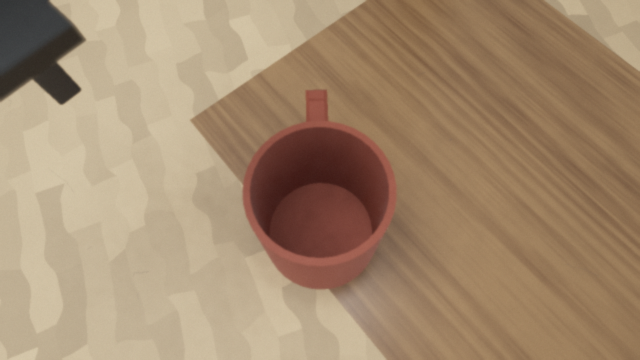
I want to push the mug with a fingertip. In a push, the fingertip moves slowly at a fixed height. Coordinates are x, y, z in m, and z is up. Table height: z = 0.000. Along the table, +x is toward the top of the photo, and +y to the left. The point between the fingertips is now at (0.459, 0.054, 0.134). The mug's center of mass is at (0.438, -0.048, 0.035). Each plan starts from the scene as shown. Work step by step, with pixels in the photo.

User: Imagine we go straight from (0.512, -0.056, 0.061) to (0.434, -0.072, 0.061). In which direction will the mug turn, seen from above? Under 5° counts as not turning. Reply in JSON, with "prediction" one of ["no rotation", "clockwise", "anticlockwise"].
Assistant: Center of mass: (319, 206)
Path: (333, 72) to (366, 199)
Looking along the push, its line passes 0.023 m left of the center of mass.
Pushing on the left turns it clockwise.
Answer: {"prediction": "clockwise"}

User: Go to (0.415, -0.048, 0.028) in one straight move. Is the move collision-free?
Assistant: Path of the gripper's tip: (50, 75) to (320, 248)
Height above the table: 0.134 m to 0.028 m
After 0.079 m, a finger hits the mug at (243, 194).
Answer: No.

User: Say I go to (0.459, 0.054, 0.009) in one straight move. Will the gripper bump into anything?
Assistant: Path of the gripper's tip: (50, 75) to (164, 189)
Height above the table: 0.134 m to 0.009 m
Nothing is in the way.
Answer: No

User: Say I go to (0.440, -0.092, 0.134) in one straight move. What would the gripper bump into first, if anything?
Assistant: Path of the gripper's tip: (50, 75) to (440, 115)
Height above the table: 0.134 m to 0.134 m
Nothing is in the way.
Answer: Nothing

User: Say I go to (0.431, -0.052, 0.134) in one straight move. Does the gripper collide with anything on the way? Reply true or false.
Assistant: Path of the gripper's tip: (50, 75) to (329, 138)
Height above the table: 0.134 m to 0.134 m
Nothing is in the way.
Answer: false
